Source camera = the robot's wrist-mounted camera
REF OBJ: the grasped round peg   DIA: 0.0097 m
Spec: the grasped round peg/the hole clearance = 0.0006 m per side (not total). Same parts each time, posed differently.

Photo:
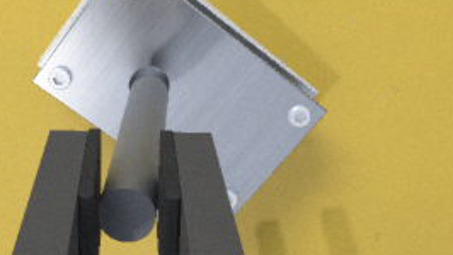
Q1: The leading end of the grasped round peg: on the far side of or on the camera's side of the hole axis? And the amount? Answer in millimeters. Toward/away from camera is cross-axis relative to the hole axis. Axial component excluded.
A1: 2 mm to the camera's side
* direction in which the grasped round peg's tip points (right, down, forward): [0.06, -0.38, 0.92]
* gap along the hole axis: 16 mm

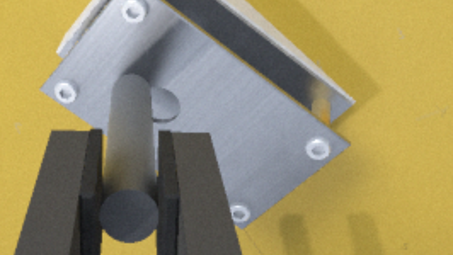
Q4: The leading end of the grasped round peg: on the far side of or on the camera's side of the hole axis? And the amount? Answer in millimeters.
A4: 2 mm to the camera's side
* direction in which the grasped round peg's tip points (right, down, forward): [0.00, -0.38, 0.92]
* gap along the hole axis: 2 mm

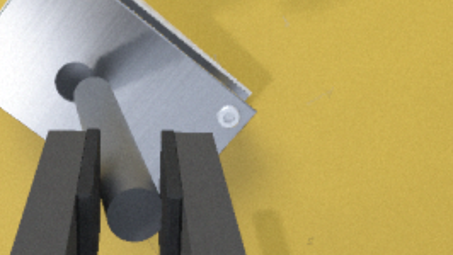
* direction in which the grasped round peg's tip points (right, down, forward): [-0.15, -0.37, 0.92]
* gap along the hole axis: 12 mm

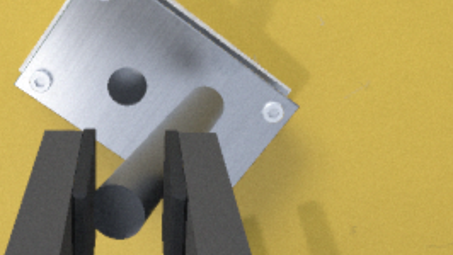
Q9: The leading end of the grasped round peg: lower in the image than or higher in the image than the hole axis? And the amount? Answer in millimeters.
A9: 1 mm higher
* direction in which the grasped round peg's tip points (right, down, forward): [0.27, -0.33, 0.90]
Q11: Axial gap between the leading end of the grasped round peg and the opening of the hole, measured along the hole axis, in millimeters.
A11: Hard to tell when looking along the axis: probably 7 to 30 mm. A side view would settle it.
